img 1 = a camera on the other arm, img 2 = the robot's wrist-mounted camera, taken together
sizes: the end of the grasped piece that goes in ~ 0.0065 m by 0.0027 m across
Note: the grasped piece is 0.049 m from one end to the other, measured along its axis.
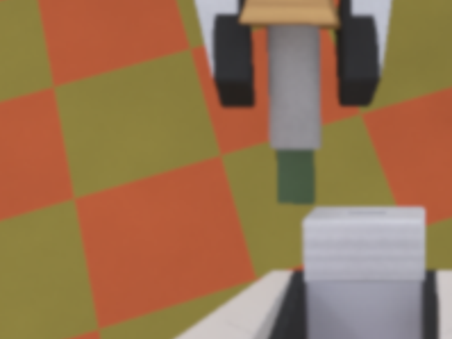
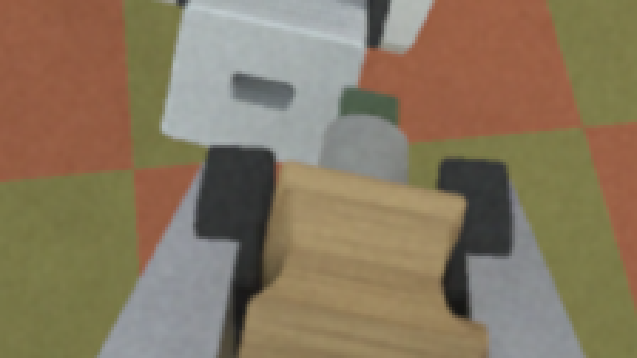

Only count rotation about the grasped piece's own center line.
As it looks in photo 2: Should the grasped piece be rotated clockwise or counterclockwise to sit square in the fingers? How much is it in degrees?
9° counterclockwise
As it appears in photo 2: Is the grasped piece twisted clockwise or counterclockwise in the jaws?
Clockwise
